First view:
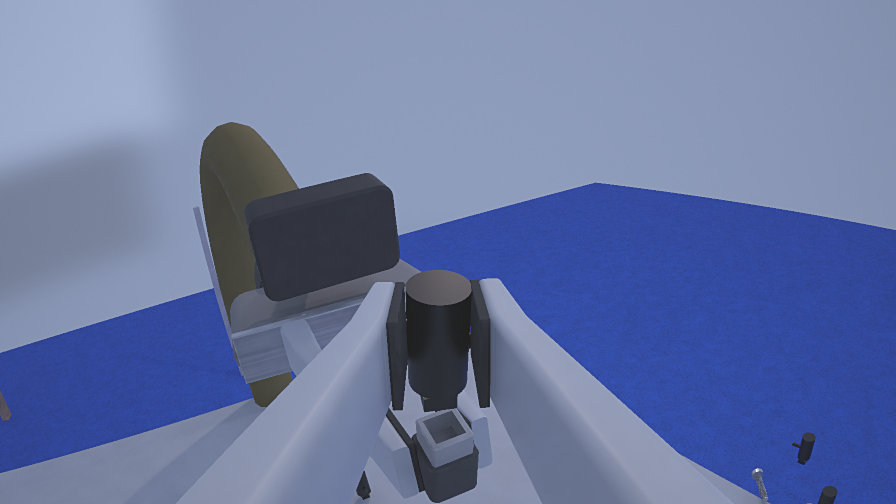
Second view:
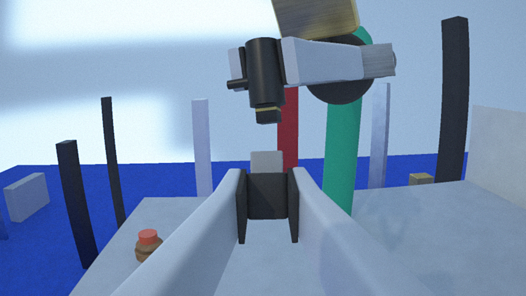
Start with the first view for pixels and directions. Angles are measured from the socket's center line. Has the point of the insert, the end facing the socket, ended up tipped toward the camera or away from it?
Toward the camera
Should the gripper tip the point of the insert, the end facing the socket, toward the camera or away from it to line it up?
Away from it
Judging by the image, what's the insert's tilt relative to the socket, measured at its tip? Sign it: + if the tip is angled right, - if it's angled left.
-2°
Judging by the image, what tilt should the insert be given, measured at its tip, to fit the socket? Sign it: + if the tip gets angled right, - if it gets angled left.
2°
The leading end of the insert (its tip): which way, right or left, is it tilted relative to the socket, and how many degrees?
Left, 2°
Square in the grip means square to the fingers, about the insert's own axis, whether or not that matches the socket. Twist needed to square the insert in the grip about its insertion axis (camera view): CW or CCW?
CW
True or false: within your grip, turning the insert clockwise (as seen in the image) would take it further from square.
False
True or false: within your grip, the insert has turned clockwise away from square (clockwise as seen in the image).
False
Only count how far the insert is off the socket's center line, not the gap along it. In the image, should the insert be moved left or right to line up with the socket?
Right
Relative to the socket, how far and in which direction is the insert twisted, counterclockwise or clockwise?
It's twisted 15° clockwise.
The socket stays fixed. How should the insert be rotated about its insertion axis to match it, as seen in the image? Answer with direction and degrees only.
counterclockwise 15 degrees
